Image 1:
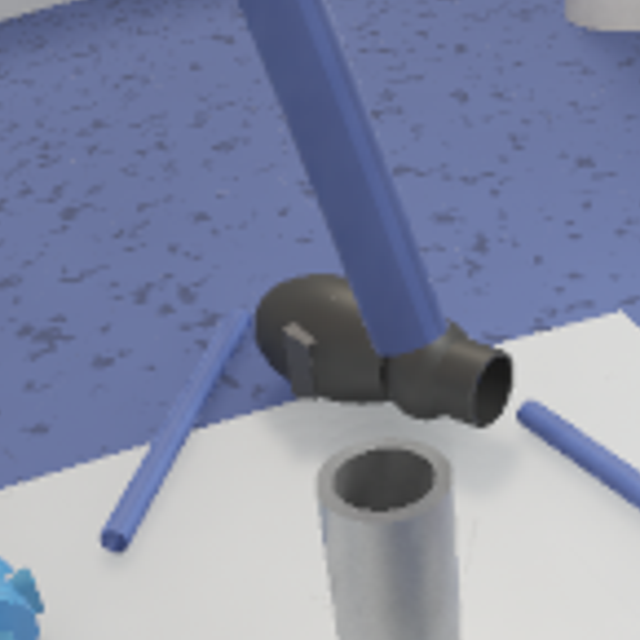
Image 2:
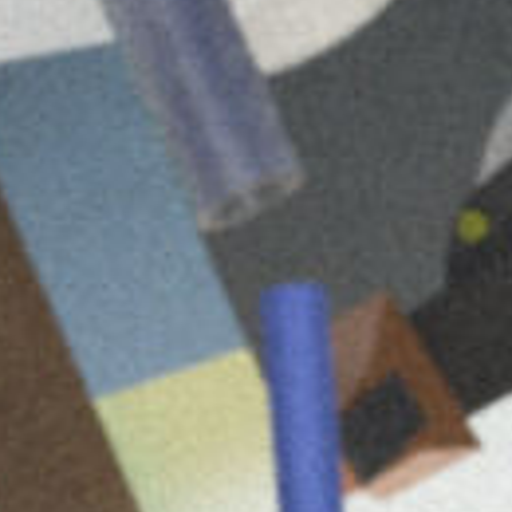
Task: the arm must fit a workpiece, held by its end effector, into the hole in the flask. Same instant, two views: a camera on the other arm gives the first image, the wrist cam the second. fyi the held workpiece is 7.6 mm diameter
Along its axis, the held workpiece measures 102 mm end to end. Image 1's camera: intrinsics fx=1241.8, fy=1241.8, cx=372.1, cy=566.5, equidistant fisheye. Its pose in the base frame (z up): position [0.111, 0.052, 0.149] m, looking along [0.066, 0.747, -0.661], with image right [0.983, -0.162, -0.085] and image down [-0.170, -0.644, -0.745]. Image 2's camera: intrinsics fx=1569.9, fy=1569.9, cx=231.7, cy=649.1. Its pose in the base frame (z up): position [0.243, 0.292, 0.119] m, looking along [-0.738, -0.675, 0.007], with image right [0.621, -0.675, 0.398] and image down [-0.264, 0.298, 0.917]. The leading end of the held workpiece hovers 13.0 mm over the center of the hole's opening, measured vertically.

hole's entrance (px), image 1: [383, 478]
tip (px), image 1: [411, 337]
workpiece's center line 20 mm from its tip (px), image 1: [340, 149]
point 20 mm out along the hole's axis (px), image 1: [366, 306]
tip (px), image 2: [292, 292]
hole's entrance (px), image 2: [250, 201]
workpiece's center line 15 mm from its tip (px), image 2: [304, 424]
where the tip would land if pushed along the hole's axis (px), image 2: [247, 186]
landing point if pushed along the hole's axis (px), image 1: [419, 443]
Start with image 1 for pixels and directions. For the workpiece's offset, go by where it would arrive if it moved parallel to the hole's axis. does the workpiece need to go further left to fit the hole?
yes
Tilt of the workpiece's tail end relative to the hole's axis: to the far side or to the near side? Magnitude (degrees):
far side, 11.5 degrees
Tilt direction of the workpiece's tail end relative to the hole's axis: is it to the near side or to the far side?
far side
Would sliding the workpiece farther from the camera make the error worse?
Yes
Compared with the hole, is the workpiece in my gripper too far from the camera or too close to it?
It's too far from the camera.
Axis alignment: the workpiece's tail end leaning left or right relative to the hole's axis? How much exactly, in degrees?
left, 14.7 degrees
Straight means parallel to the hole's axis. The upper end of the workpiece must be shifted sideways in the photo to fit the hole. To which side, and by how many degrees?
Right, 14.7°
